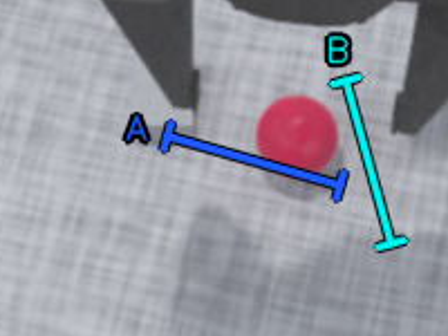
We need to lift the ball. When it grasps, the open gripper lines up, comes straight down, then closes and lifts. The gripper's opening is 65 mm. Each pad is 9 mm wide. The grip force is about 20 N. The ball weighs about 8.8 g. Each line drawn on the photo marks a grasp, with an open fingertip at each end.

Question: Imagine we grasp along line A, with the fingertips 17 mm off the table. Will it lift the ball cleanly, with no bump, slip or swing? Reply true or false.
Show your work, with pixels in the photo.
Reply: Open fingertips: [167, 136] and [340, 185]
Way in: clear.
The fingers overlap it by 10 mm from their tips.
They only catch its edge, so the first finger pushes it aside.
Answer: false
